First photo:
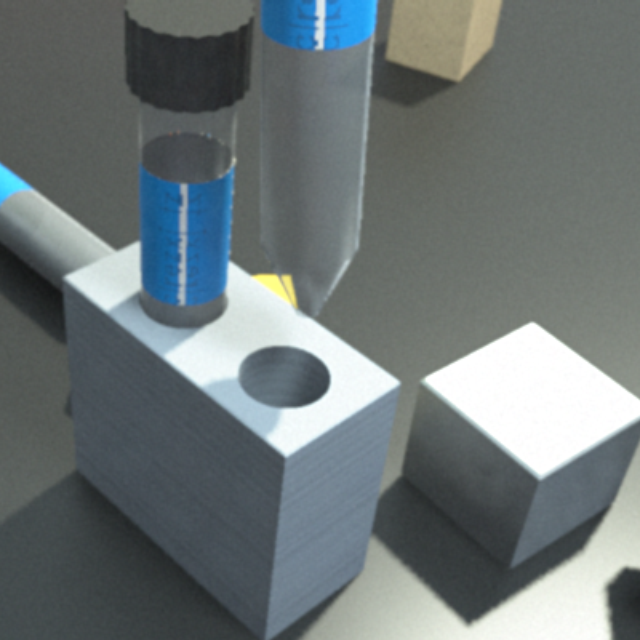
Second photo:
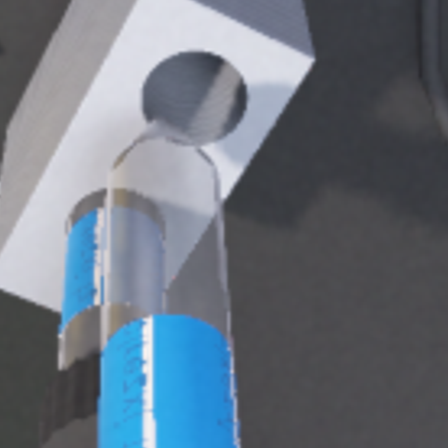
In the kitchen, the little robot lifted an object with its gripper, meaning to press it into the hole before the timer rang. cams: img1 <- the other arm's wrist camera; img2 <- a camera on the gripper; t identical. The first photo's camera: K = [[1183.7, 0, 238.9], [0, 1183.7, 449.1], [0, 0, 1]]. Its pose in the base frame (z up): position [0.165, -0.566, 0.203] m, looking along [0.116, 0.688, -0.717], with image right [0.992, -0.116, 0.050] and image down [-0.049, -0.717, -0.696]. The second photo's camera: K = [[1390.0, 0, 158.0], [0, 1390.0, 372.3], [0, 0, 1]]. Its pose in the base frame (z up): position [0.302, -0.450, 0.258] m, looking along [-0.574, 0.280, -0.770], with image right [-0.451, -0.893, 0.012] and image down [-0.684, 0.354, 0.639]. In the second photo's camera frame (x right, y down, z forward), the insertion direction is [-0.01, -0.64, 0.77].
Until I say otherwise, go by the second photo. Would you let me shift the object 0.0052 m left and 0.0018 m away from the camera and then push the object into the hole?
No. That move goes the wrong way. Swing the object's tail end 4° towards the camera, pivoting on its tip. Move the object 0.0052 m right and 0.0018 m away from the camera. Then push it straight in.
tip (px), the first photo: [306, 311]
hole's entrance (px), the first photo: [284, 376]
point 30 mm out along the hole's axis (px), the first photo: [298, 243]
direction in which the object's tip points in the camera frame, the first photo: [0.01, 0.71, 0.70]
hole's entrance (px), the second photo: [194, 99]
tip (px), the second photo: [162, 128]
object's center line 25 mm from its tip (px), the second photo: [164, 226]
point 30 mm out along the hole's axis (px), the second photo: [200, 199]
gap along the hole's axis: 0.0119 m
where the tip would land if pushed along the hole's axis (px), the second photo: [161, 91]
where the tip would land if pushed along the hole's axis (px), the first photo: [301, 360]

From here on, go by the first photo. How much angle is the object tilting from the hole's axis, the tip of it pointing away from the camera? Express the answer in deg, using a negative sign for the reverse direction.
-1

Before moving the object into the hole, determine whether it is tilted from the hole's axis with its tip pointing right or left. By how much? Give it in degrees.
4° right

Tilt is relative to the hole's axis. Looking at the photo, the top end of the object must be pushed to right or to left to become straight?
right
